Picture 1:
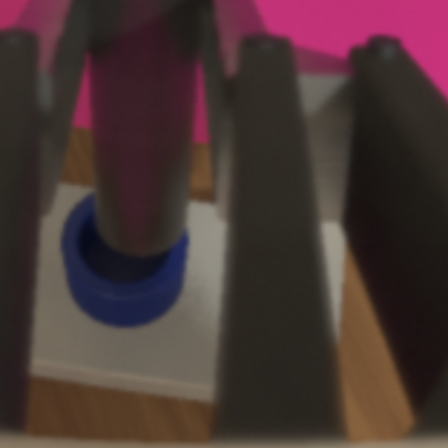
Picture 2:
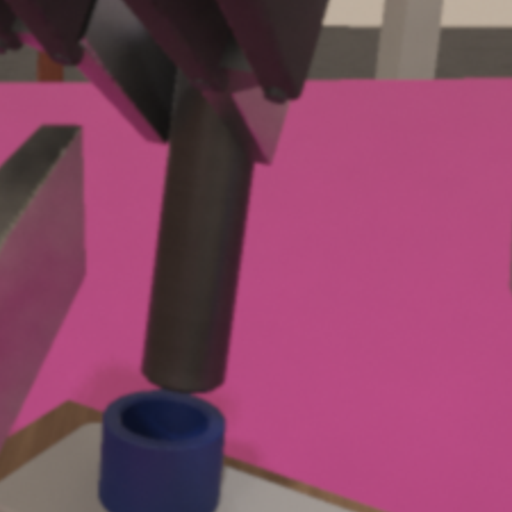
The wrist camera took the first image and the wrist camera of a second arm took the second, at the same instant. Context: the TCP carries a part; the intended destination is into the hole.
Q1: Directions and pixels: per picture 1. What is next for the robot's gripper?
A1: Tilt the part's rear end 7 degrees closer to the camera, pivoting on its tip. Shift the part 4 mm left. Then slide it straight in.
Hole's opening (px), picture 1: (124, 239)
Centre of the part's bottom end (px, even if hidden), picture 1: (141, 220)
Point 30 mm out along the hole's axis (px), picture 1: (122, 180)
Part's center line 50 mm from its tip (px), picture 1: (143, 76)
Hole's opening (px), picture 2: (164, 417)
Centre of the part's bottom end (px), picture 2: (182, 380)
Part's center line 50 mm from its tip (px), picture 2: (208, 177)
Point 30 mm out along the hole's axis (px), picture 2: (173, 303)
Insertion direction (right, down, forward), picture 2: [-0.07, 0.96, 0.28]
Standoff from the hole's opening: 11 mm
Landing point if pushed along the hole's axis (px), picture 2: (179, 421)
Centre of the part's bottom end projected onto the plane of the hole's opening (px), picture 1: (141, 239)

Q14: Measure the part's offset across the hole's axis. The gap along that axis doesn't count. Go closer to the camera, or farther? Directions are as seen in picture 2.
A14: Farther.

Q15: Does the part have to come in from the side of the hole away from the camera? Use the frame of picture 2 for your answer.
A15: No
